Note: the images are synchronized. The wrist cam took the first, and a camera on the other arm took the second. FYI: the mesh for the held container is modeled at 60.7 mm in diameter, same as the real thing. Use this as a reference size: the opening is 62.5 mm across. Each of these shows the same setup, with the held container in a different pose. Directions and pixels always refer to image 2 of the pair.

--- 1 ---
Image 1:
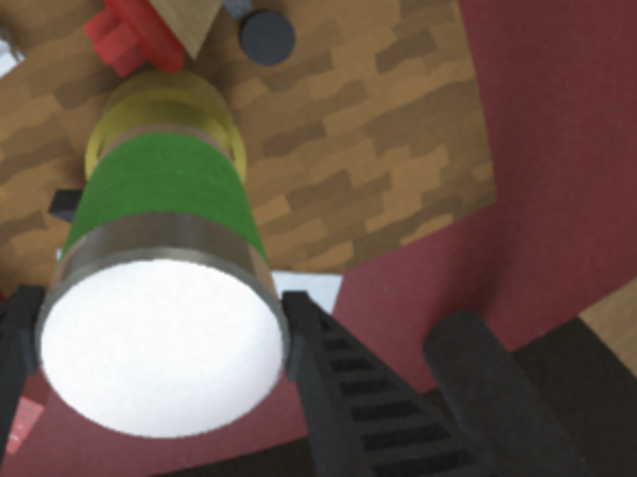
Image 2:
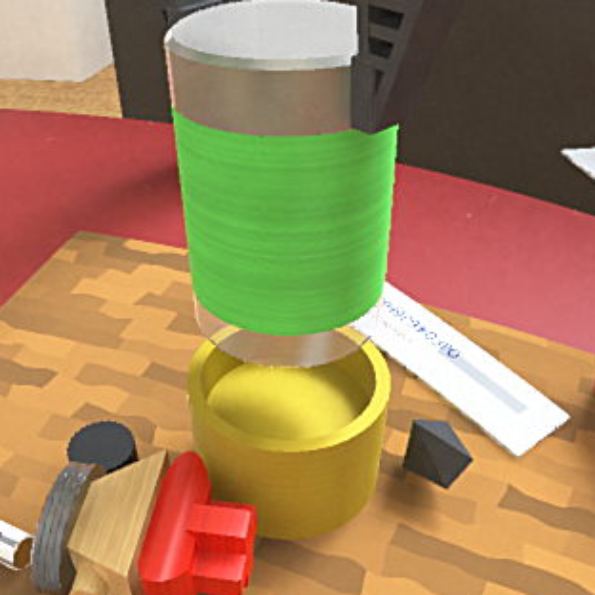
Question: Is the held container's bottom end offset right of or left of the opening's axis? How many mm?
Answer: 0 mm
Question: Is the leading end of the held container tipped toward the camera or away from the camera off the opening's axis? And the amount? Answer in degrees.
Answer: 0°

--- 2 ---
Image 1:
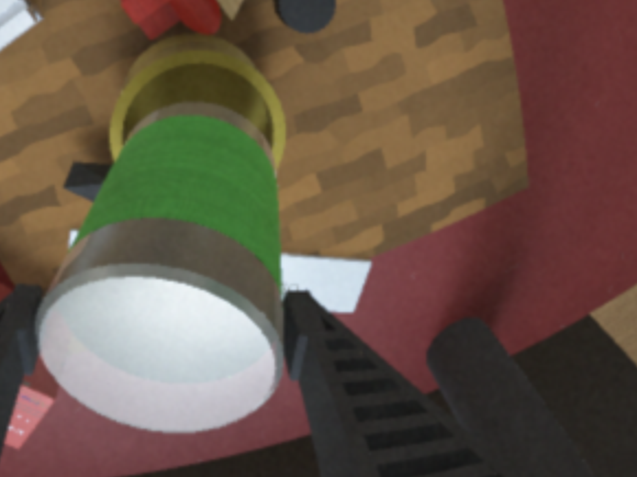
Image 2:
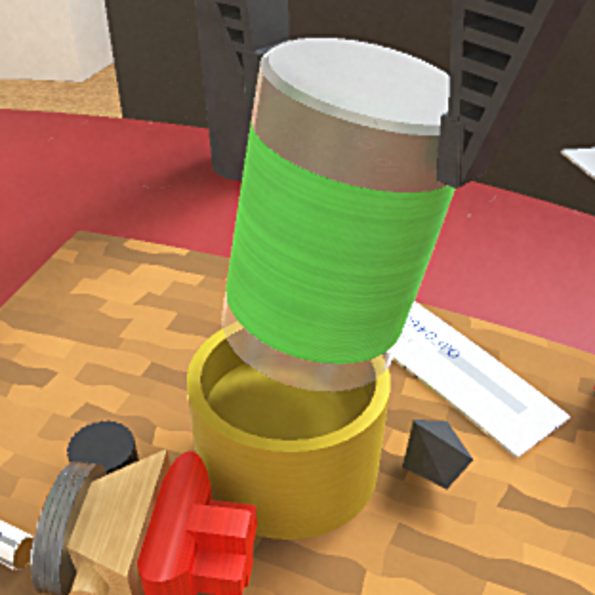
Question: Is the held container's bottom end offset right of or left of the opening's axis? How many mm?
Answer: Right, 7 mm
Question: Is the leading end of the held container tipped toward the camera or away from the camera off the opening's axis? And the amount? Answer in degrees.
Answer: Away, 2°

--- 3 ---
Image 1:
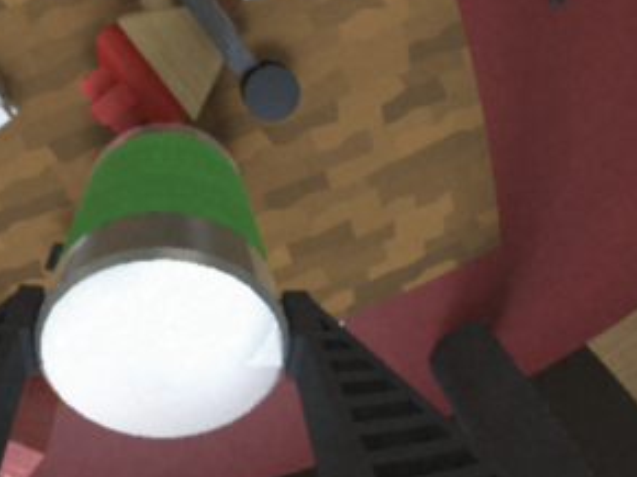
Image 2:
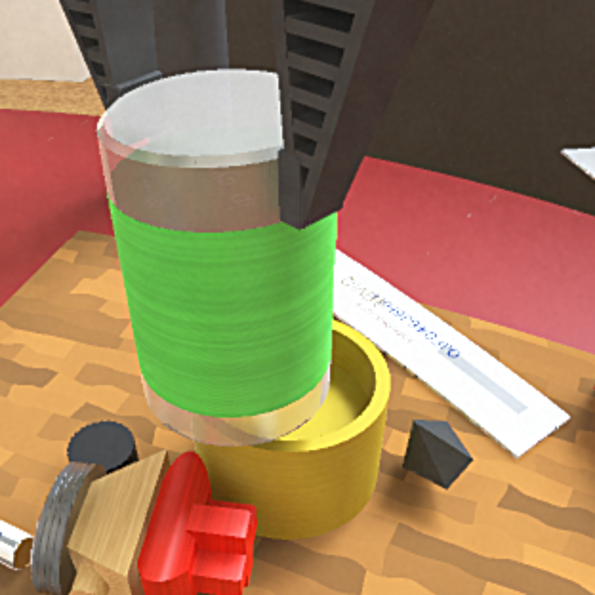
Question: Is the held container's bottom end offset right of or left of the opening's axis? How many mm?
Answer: Left, 18 mm
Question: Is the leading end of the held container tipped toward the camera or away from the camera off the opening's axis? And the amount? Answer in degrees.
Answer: 0°

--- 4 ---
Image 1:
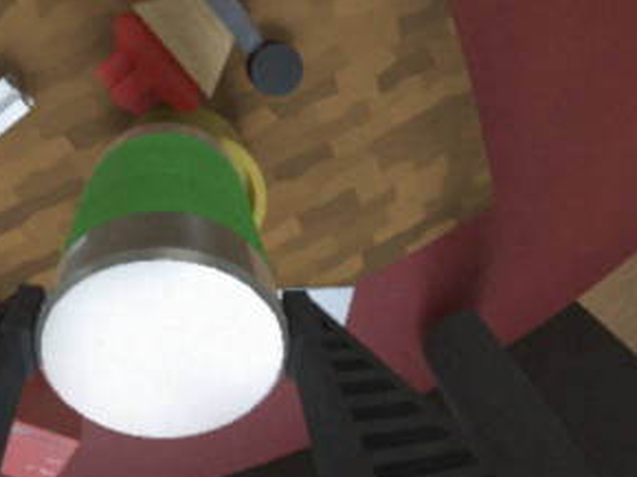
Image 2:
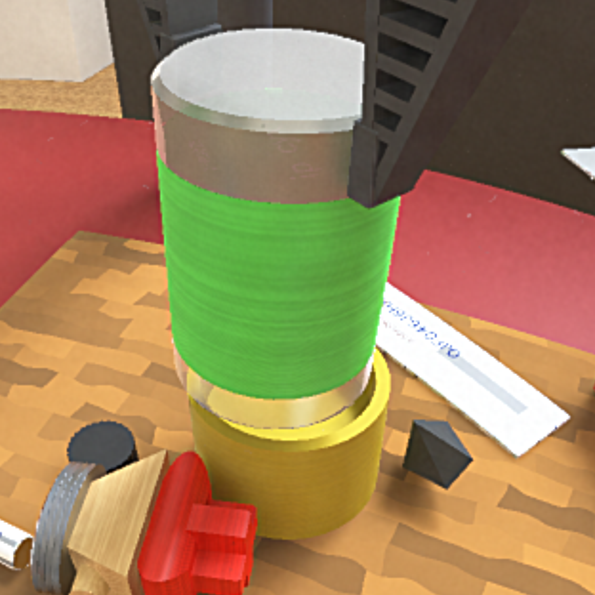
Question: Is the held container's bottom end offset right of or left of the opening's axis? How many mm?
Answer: Left, 5 mm
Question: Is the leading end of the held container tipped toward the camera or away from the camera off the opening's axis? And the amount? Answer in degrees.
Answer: Away, 3°
